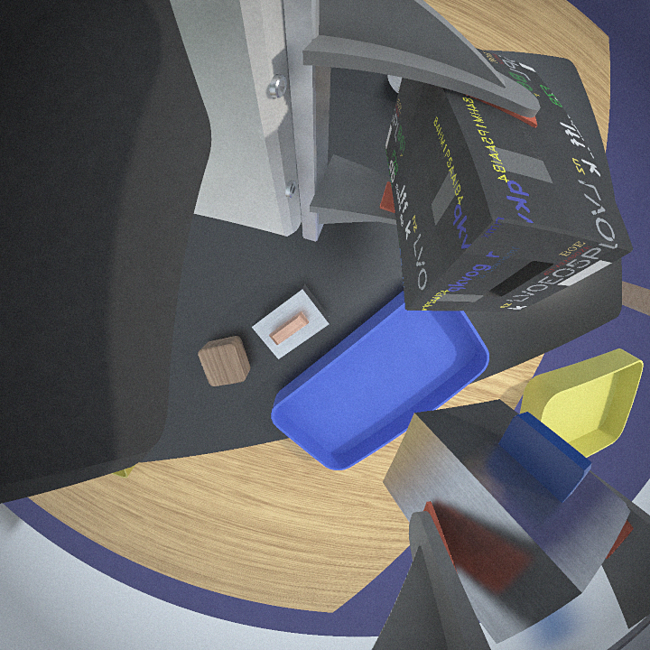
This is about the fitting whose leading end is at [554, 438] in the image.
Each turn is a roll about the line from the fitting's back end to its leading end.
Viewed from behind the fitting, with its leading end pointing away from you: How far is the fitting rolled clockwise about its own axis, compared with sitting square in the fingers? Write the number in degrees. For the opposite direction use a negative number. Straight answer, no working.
+20

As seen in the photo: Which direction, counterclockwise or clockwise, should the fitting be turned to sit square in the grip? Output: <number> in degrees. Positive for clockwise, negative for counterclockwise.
+20
